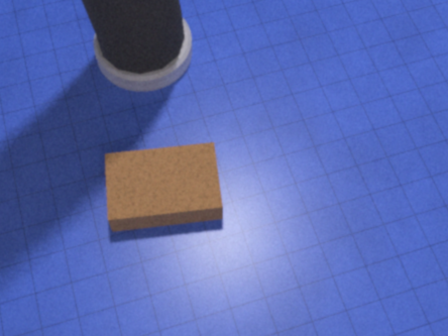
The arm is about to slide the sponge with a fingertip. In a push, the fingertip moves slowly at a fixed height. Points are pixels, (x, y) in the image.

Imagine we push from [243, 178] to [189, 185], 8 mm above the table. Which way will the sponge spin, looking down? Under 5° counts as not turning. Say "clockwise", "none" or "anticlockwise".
none
